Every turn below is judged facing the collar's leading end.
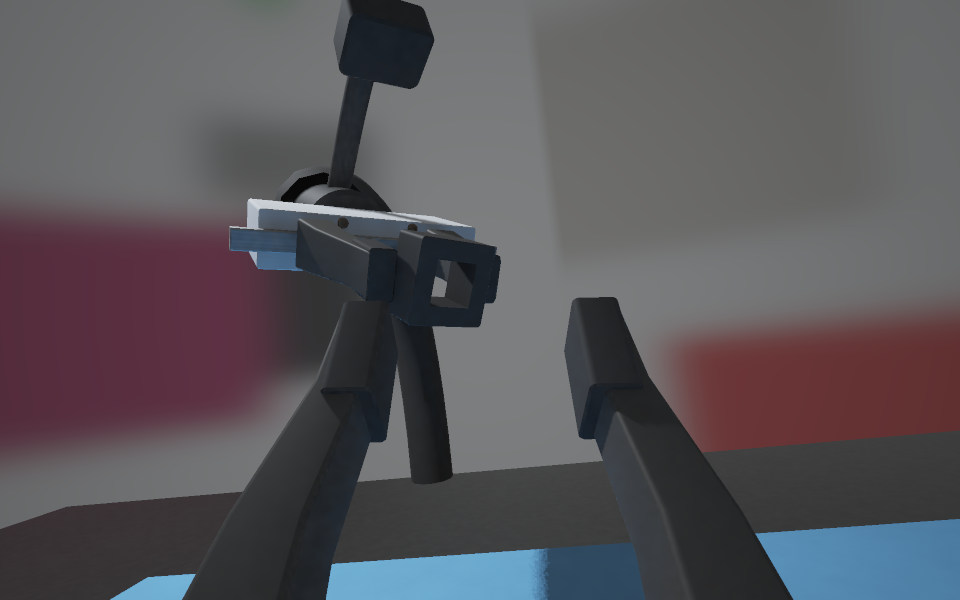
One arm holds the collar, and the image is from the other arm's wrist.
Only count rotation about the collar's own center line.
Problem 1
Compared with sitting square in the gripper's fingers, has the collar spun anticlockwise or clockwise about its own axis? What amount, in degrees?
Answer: 5° clockwise
